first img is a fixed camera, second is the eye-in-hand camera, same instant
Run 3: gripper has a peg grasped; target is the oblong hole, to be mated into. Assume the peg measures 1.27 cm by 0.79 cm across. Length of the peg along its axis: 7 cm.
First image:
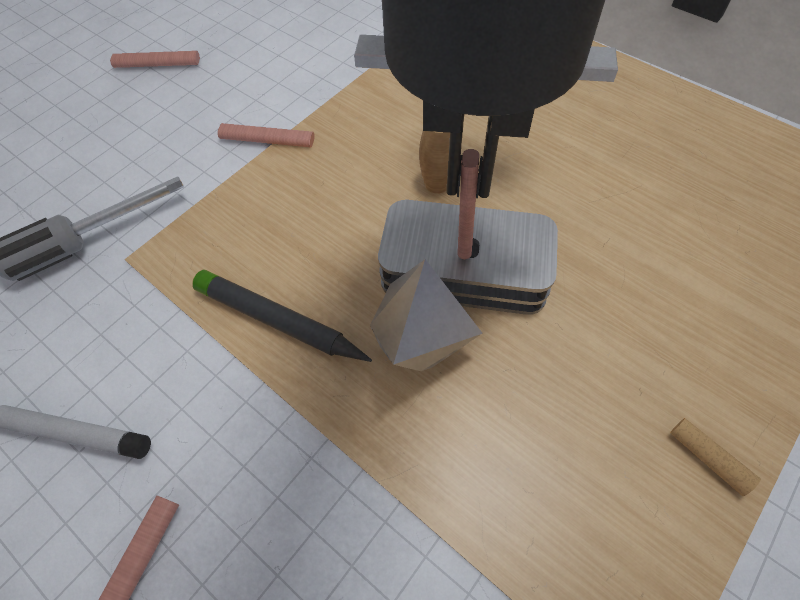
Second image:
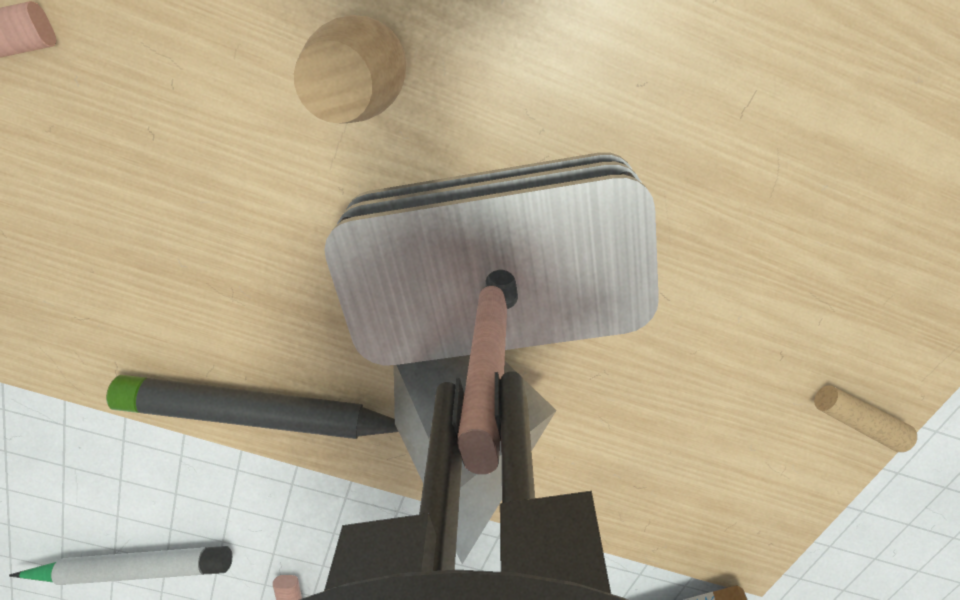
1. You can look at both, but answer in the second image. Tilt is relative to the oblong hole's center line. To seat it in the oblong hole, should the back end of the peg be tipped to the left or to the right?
right

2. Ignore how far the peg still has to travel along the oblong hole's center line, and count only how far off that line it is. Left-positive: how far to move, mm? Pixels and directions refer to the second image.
-2.7 mm

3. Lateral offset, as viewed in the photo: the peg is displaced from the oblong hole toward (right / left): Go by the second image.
Left

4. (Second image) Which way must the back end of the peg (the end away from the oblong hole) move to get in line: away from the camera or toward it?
Away from the camera

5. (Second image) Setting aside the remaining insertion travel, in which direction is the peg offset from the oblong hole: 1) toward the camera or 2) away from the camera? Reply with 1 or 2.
2

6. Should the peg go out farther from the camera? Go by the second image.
No

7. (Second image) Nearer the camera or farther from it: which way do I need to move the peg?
Nearer the camera.
